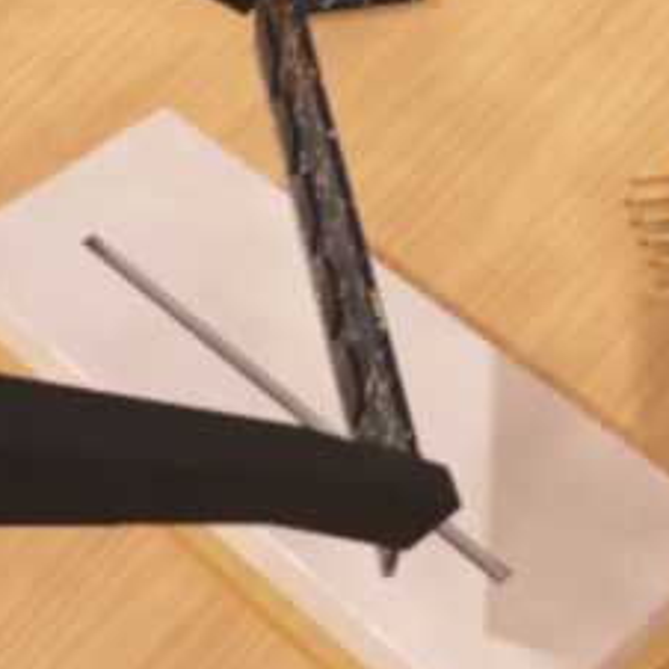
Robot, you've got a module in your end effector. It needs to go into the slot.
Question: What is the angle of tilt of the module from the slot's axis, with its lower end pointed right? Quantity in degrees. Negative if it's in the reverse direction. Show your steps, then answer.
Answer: Lower end at (318, 293)
30 mm back along its center line: (332, 167)
If it were straight, that would be at (323, 136)
The difference has a component of 9.1 px right
At about 7.65 px/mm, that's 9.1 / 7.65 = 1.2 mm
Its back end leans asin(1.2 / 30) = 2° that way, so its lower end points left
=> -2
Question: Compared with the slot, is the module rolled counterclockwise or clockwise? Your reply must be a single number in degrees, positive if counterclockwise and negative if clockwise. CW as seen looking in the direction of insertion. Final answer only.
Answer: -32
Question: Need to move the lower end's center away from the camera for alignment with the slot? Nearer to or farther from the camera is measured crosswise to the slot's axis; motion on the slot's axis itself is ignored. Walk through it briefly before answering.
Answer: Lower end at (318, 293), slot at (280, 395)
Gap along the axis ≈ 17.3 mm
Pushed straight in, it lands at (315, 369)
Its miss has a component of 26.1 px away from the camera
Scale that way ≈ 4.97 px/mm
Offset = 26.1 / 4.97 = 5.3 mm
=> No
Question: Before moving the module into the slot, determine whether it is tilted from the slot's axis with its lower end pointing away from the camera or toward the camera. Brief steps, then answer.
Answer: If it were straight, the module would be seen about 43° from end-on
It's seen about 33° from end-on
Its back end leans 43 - 33 = 10° toward the camera, so its lower end points away from the camera
=> Away
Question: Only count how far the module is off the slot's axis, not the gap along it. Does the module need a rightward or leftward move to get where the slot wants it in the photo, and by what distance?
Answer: Leftward, 5.4 mm
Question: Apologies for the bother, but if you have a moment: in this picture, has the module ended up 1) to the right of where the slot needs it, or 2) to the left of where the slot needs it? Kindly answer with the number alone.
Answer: 1
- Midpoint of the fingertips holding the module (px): (334, 211)
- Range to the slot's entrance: 24.2 cm
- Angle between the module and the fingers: 53 degrees
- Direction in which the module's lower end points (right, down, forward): [-0.03, 0.39, 0.92]
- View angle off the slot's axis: 39 degrees
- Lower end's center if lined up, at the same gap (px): (281, 320)
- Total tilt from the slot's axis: 10 degrees
